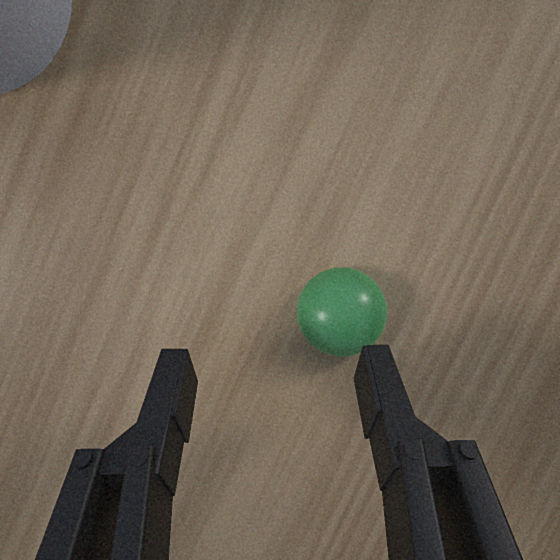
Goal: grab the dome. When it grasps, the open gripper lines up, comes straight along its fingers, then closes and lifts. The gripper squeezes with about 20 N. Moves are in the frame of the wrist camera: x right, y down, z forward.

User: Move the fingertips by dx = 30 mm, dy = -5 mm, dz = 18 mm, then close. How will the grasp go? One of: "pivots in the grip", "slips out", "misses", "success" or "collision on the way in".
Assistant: slips out

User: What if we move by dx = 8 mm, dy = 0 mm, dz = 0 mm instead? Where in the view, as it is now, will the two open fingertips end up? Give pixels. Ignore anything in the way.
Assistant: [216, 365] and [380, 362]

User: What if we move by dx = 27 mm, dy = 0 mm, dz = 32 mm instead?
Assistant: [270, 348] and [402, 346]
